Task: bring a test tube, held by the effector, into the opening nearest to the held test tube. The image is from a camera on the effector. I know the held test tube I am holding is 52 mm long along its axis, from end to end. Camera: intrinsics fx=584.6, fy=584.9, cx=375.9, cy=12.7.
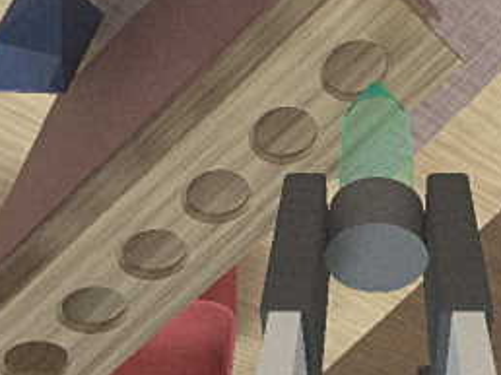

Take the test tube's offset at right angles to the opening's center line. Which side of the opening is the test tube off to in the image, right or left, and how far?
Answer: Right, 3.2 mm
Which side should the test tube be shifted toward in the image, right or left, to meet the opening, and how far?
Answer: Left, 3.2 mm
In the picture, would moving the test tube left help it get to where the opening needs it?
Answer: Yes
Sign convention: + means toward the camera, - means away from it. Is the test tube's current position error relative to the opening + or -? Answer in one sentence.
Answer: The error is -.
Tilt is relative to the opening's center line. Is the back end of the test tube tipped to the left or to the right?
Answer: left
